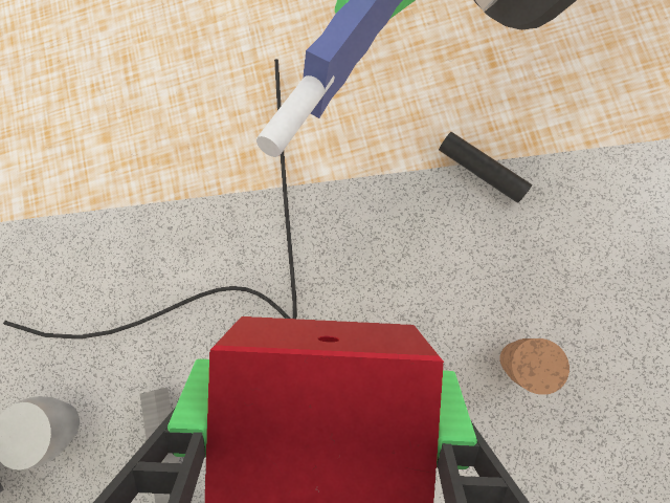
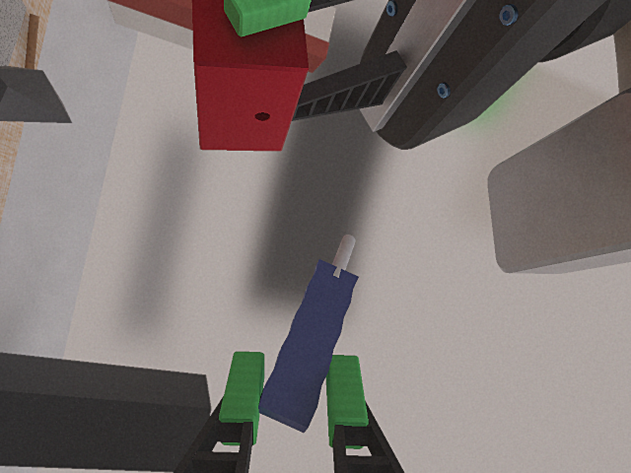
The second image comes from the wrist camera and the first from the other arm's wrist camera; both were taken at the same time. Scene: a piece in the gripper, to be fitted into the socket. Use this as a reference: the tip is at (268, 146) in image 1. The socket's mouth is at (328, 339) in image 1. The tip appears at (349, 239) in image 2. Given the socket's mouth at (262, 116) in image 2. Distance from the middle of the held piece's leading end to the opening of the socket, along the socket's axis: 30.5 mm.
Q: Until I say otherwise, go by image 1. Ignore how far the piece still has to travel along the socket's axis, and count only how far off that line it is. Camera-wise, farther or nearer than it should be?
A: Nearer
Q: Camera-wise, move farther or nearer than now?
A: Farther
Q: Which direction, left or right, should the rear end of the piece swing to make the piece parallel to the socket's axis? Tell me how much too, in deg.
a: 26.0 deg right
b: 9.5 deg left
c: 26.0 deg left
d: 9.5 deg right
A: c
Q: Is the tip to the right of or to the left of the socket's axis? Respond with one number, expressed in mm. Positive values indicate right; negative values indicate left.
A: -10.5
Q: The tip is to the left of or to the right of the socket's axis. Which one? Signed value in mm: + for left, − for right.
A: 10.5
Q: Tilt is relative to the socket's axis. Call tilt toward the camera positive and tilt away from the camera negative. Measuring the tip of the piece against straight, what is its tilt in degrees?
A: +30.6°
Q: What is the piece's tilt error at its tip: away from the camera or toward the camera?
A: The tip is off by 30.6° toward the camera.
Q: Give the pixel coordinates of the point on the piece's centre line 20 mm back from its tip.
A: (337, 54)
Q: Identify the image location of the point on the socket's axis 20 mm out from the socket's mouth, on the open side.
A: (334, 229)
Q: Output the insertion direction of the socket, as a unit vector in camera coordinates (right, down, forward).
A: [-0.05, 1.00, 0.07]
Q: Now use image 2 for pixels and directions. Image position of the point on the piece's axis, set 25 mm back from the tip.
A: (322, 311)
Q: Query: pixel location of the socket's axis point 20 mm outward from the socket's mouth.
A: (267, 190)
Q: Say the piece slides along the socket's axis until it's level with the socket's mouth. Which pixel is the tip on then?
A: (337, 137)
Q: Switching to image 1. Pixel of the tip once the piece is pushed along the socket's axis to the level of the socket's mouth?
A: (258, 379)
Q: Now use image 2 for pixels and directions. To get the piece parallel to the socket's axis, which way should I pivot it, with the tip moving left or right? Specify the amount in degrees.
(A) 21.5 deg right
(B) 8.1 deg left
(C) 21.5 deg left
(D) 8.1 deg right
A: C
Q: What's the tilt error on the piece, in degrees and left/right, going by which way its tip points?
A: 21.5° right
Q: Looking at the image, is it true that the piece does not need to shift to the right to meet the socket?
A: Yes
